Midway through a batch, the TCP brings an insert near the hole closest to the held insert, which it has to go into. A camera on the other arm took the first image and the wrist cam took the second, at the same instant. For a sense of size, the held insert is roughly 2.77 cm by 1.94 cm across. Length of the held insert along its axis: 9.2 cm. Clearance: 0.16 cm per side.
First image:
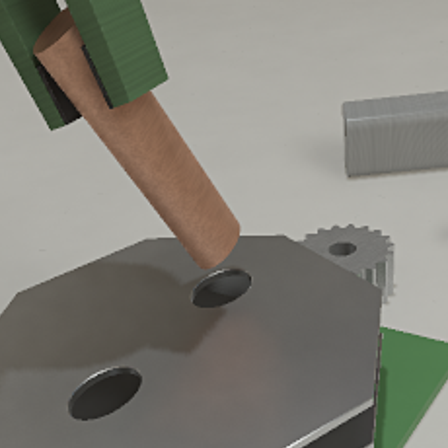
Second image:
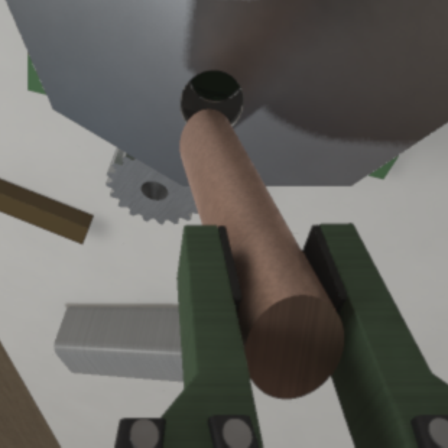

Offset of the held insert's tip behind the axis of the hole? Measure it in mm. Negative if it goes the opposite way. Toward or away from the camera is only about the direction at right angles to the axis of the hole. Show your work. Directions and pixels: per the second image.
The second image: tip at (206, 144), hole at (211, 103)
The first image: tip at (218, 243), hole at (221, 287)
Let g be the gap along the axis, d the offset away from the second image's camera, and s the offset to the right in the second image
s ≈ 1.2 mm
In the second image it looks 14.7 mm out along the axis: 0.62 g + 0.78 d = 14.7
In the first image it looks 17.2 mm out along the axis: 0.86 g + 0.41 d + 0.3 s = 17.2
Solving: g = 17.1 mm, d = 5.3 mm
So: 5.3
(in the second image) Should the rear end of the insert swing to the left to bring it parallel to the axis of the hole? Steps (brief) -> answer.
Tip at (206, 144)
50 mm back along its center line: (241, 225)
If it were straight, that would be at (185, 258)
The difference has a component of 47.5 px to the right
At about 3.67 px/mm, that's 47.5 / 3.67 = 12.9 mm
Its rear end leans asin(12.9 / 50) = 15° that way, so its tip points to the left
So: yes
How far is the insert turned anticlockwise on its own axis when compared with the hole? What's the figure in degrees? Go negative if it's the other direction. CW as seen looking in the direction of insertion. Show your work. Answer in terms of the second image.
Across its tip, its midline runs from (180, 144) to (233, 144)
Matched to the hole, that would run from (180, 141) to (233, 147)
So it's rolled about 9° anticlockwise
So: 9
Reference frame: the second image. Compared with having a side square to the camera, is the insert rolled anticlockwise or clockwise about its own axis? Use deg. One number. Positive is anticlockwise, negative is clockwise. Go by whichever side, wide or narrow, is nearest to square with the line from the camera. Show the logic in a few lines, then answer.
Across its tip, its midline runs from (180, 144) to (233, 144)
Square to the camera, that would run from (181, 154) to (232, 134)
So it's rolled about 23° clockwise
So: -23
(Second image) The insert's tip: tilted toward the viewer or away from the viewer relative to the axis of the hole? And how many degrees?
away, 18°
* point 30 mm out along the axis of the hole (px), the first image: (208, 219)
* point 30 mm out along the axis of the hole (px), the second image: (200, 158)
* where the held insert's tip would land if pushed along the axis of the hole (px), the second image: (212, 115)
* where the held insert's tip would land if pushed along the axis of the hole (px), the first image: (225, 280)
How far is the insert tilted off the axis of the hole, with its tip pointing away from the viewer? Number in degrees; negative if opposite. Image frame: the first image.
6
